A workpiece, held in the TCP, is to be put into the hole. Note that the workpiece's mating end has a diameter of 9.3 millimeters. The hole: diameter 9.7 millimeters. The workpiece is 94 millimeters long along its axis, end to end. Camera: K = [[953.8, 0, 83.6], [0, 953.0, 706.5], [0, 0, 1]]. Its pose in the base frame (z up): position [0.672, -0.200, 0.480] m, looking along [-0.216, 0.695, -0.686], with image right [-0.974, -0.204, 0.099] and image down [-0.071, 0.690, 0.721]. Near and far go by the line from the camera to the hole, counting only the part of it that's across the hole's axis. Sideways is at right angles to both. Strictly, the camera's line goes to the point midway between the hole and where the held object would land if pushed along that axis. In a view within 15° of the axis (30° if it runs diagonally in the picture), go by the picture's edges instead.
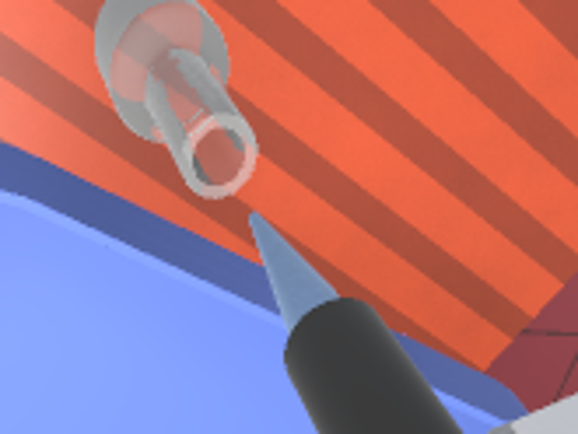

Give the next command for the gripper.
It's lined up and straight, so push it straight in.

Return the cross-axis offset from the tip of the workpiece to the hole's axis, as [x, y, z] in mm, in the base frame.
[-0.2, -0.1, 0.0]

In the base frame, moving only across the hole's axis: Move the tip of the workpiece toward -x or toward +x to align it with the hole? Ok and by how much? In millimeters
0 mm

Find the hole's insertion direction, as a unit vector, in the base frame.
[0.00, 0.00, -1.00]

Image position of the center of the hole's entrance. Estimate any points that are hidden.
(218, 157)

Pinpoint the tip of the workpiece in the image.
(253, 217)

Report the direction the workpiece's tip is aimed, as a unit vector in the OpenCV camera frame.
[-0.10, -0.72, 0.69]

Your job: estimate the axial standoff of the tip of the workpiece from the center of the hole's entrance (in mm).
30 mm

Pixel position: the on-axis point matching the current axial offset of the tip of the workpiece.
(255, 217)

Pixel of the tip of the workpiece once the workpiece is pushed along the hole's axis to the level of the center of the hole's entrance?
(217, 157)
